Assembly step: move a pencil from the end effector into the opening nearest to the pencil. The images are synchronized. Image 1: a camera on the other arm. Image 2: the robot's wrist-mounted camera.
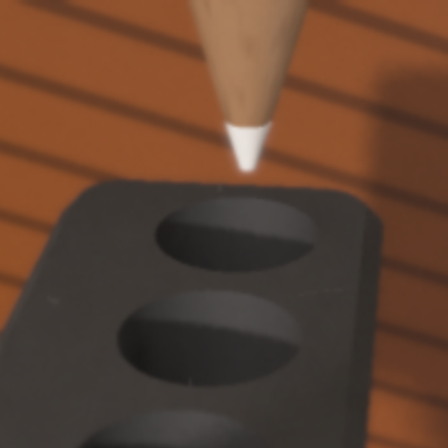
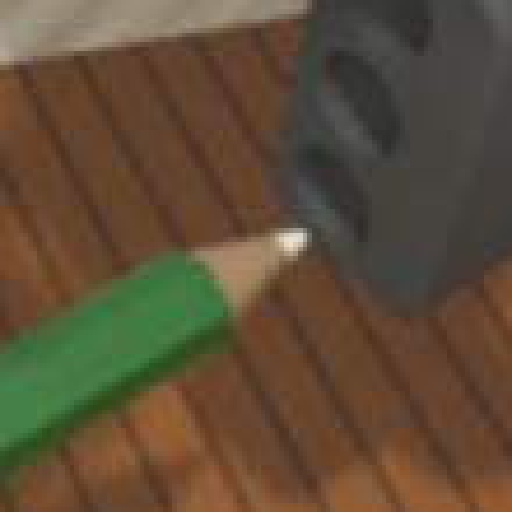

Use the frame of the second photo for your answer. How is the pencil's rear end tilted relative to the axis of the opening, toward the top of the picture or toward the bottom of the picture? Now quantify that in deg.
0°

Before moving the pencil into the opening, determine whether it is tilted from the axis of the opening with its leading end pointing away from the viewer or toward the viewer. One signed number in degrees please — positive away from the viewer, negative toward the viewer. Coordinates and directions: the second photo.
0

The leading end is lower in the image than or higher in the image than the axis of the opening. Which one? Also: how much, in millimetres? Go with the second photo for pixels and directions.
2 mm lower

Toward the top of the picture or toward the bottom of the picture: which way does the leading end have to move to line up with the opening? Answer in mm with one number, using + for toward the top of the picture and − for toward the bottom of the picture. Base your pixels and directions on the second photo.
+2

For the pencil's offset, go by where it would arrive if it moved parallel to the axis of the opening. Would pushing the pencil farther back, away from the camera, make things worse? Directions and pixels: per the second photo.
Yes

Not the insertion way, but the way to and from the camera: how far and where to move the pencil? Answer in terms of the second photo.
4 mm closer to the camera
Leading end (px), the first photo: (247, 167)
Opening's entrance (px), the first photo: (236, 233)
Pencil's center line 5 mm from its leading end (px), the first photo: (248, 93)
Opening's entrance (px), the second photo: (332, 197)
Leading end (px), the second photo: (302, 236)
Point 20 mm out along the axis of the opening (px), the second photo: (175, 289)
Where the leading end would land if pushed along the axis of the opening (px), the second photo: (322, 224)
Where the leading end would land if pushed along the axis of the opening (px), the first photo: (247, 204)

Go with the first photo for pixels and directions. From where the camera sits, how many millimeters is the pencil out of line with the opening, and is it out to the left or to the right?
1 mm, to the right

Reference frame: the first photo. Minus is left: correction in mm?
-1 mm
